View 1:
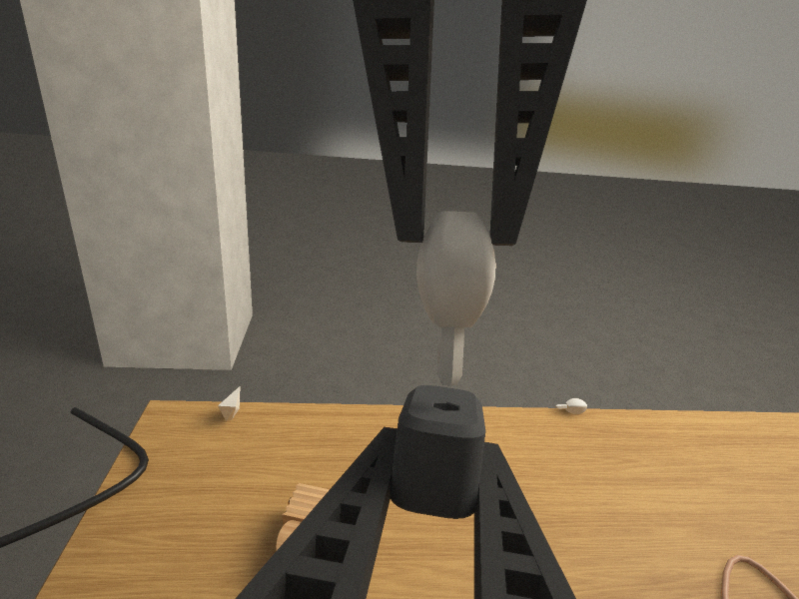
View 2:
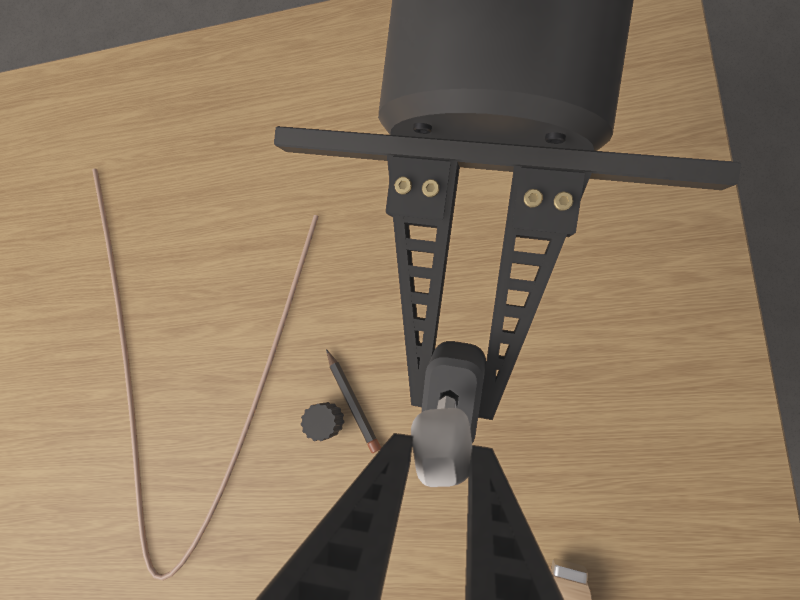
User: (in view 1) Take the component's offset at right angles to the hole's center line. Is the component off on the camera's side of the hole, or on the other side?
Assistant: the camera's side

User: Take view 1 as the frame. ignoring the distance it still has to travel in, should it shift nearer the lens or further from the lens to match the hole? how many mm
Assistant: further from the lens, 1.7 mm

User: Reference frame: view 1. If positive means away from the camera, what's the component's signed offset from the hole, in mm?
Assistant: -1.7 mm

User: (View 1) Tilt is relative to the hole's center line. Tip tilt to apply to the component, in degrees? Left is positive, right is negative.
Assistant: +4°

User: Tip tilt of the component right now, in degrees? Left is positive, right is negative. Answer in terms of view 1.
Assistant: -4°
